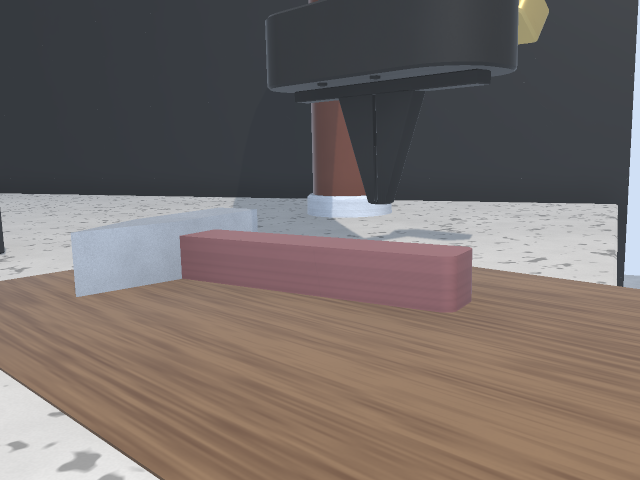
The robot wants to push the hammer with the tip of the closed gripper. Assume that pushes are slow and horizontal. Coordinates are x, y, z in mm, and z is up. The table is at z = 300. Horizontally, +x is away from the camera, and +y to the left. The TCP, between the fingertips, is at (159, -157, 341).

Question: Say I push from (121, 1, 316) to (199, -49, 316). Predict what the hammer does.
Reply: It slides, and turns clockwise by about 10° (seen from above).
